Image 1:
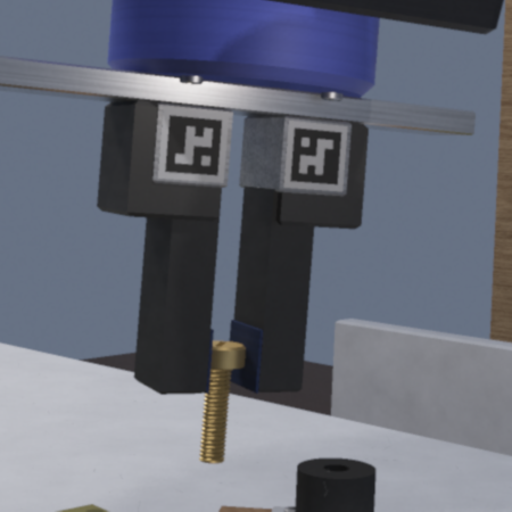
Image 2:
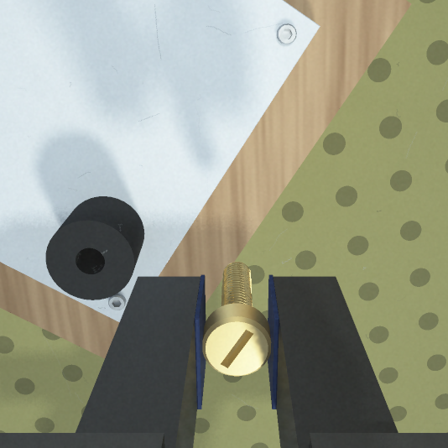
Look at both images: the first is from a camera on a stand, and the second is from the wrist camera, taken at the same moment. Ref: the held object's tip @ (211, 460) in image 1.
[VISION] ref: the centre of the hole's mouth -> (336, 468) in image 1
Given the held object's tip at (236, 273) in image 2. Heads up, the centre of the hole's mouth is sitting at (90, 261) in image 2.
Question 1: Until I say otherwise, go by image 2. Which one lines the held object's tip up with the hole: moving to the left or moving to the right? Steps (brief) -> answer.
Tip at (236, 273), hole at (90, 261)
Gap along the axis ≈ 4.1 mm
Pushed straight in, it lands at (236, 265)
Its miss has a component of 143.2 px to the right
Scale that way ≈ 4.6 px/mm
Offset = 143.2 / 4.6 = 31.1 mm
Answer: Left
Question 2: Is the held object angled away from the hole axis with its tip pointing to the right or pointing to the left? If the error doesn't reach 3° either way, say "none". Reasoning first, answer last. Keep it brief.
Tip at (236, 273)
20 mm back along its center line: (236, 326)
If it were straight, that would be at (241, 325)
The difference has a component of 4.3 px to the left
At about 5.64 px/mm, that's 4.3 / 5.64 = 0.8 mm
Its rear end leans asin(0.8 / 20) = 2° that way, so its tip points to the right
Answer: none
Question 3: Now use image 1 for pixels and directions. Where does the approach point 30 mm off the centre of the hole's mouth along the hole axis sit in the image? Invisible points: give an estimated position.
(342, 343)
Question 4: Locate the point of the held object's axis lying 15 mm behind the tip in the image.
(216, 395)
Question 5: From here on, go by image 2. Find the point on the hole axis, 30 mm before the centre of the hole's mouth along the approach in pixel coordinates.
(45, 342)
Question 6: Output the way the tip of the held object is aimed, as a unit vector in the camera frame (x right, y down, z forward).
[0.00, -0.31, 0.95]
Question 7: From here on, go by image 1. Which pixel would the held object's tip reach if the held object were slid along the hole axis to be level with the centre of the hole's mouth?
(211, 478)
